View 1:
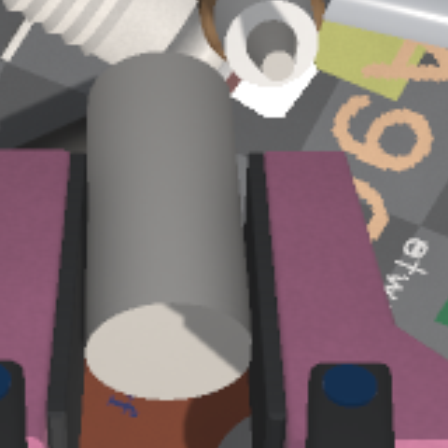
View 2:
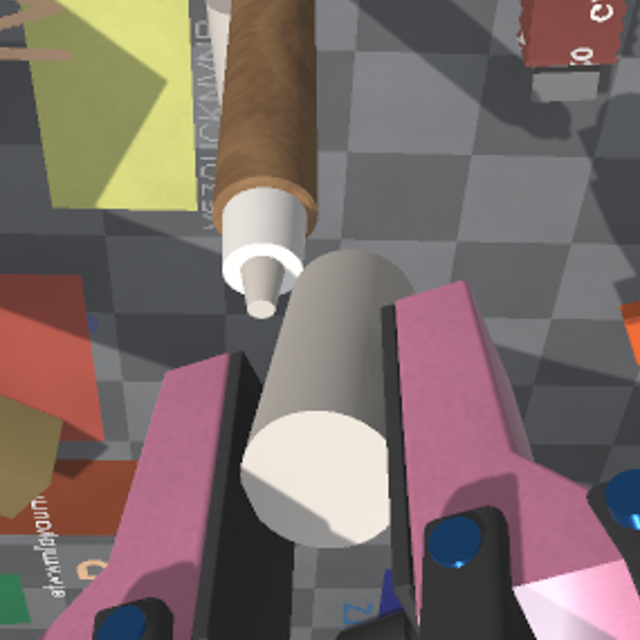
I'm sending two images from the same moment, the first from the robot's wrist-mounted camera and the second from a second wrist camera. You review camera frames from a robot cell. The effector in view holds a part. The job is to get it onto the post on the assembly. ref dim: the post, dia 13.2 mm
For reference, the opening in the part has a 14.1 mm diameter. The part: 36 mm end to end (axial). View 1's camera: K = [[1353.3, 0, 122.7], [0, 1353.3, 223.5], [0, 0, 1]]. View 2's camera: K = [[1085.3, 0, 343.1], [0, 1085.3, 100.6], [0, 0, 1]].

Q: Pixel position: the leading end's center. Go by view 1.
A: [159, 103]

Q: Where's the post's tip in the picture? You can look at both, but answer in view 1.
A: [278, 66]

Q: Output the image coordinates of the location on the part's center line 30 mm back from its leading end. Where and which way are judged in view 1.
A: [167, 304]

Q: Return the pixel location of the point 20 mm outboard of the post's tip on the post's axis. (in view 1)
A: [298, 135]

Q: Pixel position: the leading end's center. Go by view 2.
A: [353, 305]

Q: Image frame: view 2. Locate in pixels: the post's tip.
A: [261, 309]

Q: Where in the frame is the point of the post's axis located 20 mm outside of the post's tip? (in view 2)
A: [256, 430]

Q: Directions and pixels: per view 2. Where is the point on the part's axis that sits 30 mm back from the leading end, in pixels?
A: [329, 443]

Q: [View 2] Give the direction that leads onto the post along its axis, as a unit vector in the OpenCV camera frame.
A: [-0.03, -0.63, 0.78]

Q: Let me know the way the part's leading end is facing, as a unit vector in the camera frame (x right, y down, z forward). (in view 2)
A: [0.10, -0.33, 0.94]

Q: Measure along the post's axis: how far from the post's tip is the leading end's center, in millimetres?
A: 5.8 mm

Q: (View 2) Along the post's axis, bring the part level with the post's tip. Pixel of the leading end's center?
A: [352, 273]

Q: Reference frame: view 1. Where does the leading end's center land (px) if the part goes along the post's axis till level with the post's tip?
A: [157, 84]

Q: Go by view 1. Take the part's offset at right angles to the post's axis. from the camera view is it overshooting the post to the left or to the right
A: to the left

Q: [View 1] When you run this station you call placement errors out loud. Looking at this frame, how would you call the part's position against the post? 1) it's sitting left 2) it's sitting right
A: 1

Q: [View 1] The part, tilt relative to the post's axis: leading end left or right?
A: right

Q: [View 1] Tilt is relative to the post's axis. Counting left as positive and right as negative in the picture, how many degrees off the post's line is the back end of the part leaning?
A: 4°

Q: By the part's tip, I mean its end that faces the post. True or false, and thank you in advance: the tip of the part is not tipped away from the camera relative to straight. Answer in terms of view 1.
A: True

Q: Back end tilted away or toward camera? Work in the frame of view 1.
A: away
